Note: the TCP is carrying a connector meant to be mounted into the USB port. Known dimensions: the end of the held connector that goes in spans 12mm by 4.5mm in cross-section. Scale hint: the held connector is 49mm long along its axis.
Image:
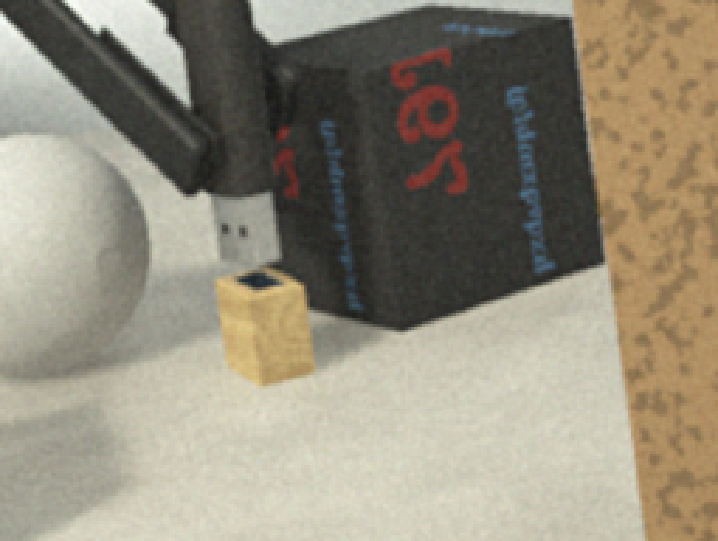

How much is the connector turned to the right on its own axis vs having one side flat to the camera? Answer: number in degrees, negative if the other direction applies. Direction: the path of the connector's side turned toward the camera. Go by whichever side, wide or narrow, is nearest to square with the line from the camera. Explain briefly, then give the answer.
Across its tip, its midline runs from (239, 263) to (261, 256)
Square to the camera, that would run from (236, 262) to (263, 257)
So it's rolled about 33° to the right
Final answer: +33

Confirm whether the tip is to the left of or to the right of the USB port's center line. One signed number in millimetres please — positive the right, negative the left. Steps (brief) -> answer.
Tip at (250, 260), USB port at (258, 281)
Gap along the axis ≈ 3.8 mm
Pushed straight in, it lands at (253, 282)
Its miss has a component of 5.1 px to the left
Scale that way ≈ 5.99 px/mm
Offset = 5.1 / 5.99 = 0.9 mm
Final answer: -0.9
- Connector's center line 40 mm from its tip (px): (216, 26)
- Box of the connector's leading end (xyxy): [219, 252, 281, 267]
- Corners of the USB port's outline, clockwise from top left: (232, 278), (259, 271), (284, 284), (256, 291)
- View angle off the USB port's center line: 76°
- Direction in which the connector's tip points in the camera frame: [0.13, 0.99, 0.06]
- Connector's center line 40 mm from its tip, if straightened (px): (216, 26)
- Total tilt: 0°
